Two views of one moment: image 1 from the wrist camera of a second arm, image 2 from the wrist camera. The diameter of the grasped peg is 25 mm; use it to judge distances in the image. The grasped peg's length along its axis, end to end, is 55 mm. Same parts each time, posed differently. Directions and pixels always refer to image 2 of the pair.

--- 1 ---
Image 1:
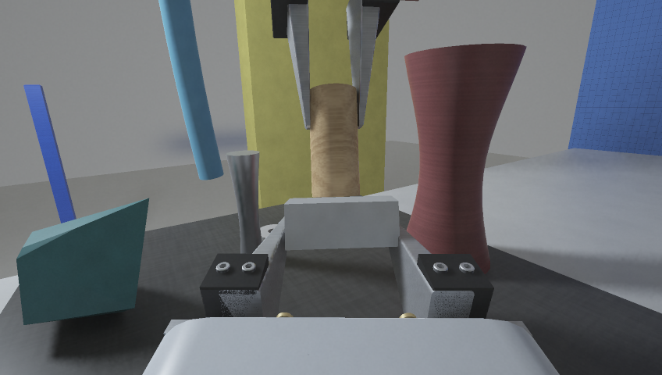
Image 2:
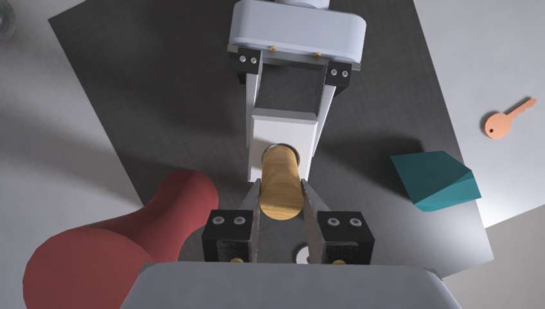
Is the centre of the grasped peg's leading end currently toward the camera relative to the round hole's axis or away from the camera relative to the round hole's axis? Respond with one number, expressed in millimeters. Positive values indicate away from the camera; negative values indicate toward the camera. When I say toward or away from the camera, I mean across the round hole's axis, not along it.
-0.1

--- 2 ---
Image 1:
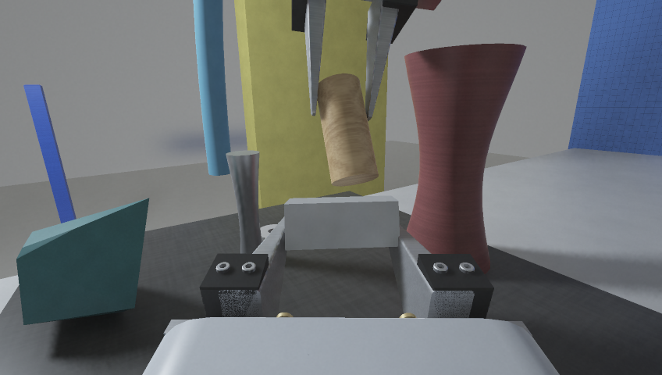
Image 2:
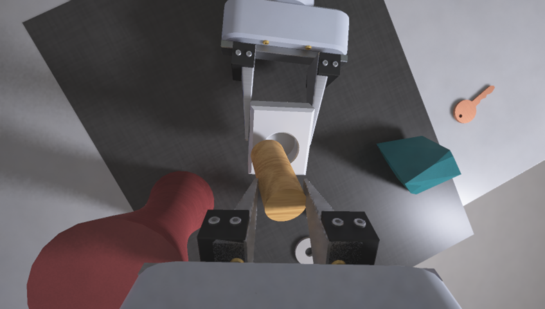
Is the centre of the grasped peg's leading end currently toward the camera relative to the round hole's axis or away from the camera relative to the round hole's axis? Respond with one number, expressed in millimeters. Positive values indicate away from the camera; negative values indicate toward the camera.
-3.3

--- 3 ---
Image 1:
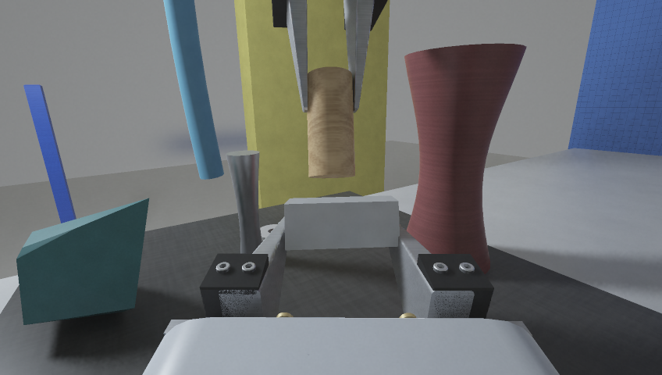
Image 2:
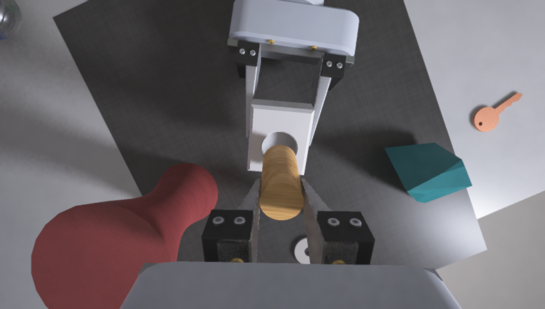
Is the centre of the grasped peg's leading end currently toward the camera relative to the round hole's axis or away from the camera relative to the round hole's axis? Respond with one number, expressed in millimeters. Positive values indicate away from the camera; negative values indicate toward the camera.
4.3

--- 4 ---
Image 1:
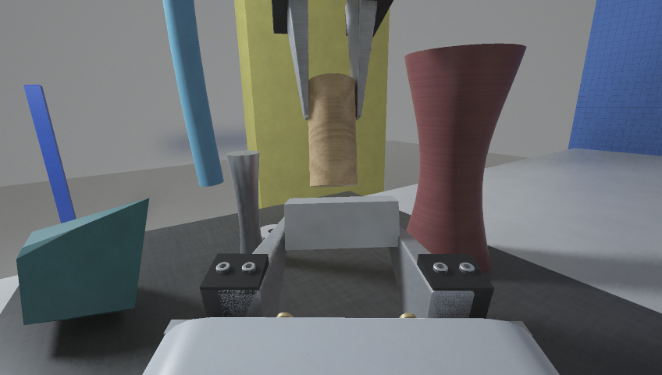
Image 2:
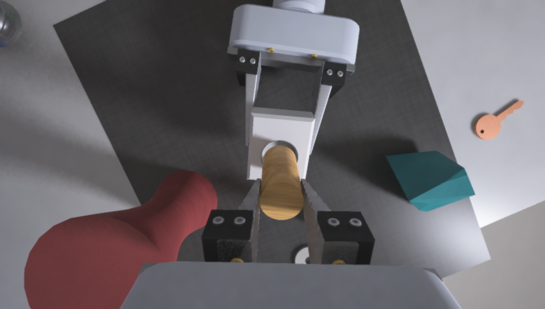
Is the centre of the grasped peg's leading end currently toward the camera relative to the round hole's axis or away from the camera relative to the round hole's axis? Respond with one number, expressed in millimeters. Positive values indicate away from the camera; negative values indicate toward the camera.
0.0

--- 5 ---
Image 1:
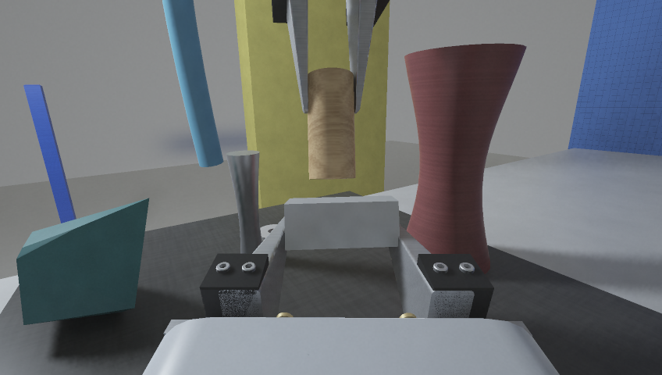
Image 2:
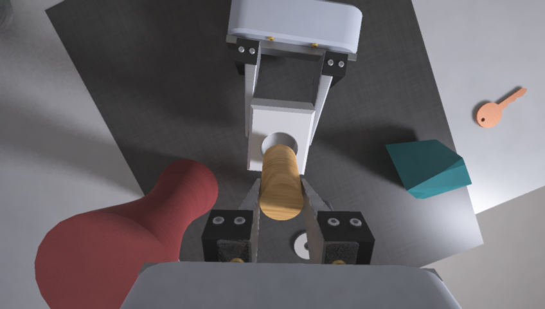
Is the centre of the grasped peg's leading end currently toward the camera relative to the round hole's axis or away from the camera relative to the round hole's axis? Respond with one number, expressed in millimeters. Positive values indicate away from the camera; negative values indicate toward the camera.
3.8
